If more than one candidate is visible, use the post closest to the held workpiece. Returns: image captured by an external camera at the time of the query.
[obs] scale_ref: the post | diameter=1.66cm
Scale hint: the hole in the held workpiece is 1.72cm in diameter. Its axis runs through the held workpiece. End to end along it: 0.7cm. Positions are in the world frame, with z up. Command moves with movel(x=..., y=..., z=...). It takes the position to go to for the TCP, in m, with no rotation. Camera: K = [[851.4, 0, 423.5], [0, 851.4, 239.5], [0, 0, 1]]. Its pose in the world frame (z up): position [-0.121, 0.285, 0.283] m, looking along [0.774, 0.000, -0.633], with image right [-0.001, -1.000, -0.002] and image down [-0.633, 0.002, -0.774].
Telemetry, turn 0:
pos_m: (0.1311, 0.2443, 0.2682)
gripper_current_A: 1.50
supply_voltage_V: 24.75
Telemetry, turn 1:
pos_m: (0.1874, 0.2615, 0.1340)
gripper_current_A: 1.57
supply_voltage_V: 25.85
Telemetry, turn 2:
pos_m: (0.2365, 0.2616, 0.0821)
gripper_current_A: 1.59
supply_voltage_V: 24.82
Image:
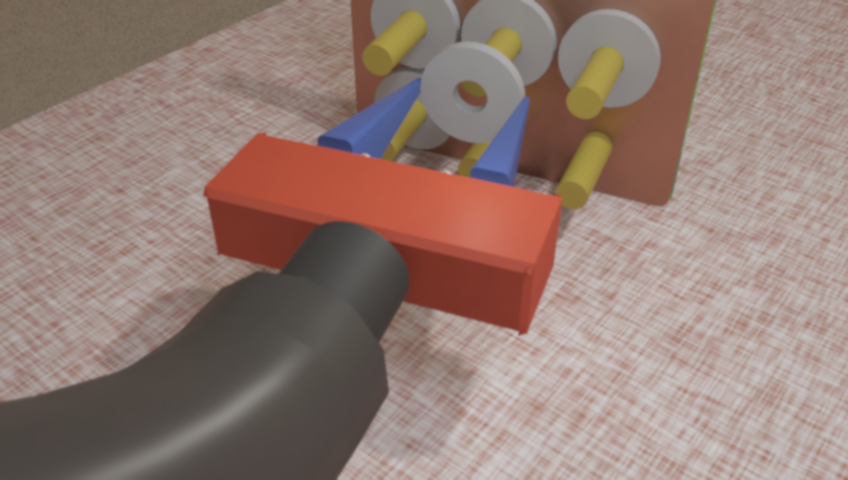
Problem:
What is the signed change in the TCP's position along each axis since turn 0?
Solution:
(0.1054, 0.0173, -0.1861)
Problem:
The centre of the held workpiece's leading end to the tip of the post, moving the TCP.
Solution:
movel(x=0.2425, y=0.2604, z=0.0839)
